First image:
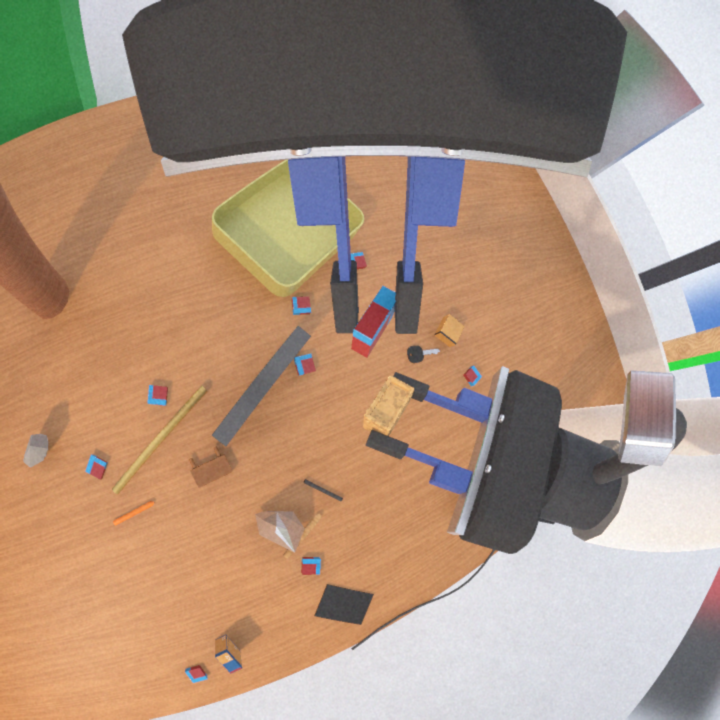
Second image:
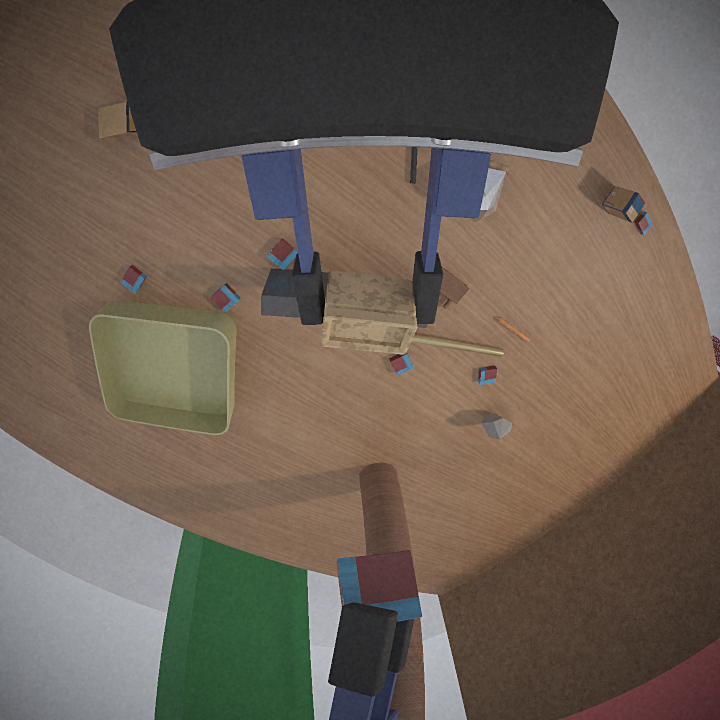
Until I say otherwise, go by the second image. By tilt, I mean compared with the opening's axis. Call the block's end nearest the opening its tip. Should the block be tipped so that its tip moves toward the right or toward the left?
Its tip should move toward the right.
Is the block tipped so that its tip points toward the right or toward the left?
Its tip points toward the left.
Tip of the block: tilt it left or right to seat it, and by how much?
Right by 9°
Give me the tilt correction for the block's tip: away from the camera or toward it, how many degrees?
Toward the camera, 6°
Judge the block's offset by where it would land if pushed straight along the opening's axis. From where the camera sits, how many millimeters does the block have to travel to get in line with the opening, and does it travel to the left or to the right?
2 mm, to the left
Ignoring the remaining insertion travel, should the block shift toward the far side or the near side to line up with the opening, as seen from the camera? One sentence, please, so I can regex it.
It should shift toward the near side.
